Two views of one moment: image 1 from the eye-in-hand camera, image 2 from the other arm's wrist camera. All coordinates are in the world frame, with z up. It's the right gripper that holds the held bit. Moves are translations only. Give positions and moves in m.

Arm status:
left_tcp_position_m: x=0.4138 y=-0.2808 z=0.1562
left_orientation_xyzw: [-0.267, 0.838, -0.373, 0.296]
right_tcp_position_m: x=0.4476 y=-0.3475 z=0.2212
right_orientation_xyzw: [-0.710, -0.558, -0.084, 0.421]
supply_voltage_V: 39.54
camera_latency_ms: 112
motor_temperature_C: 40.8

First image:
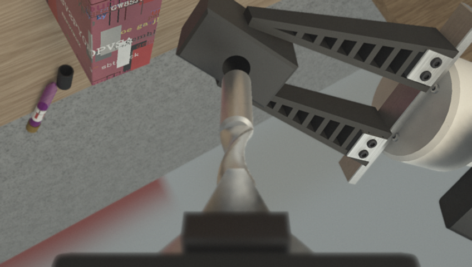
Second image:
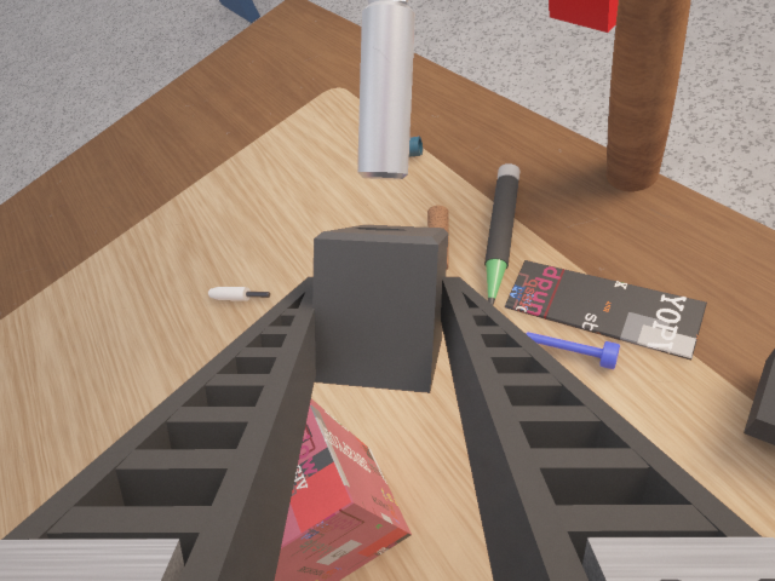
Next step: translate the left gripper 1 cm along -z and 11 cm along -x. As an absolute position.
x=0.3038 y=-0.2808 z=0.1462
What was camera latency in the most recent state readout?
112 ms
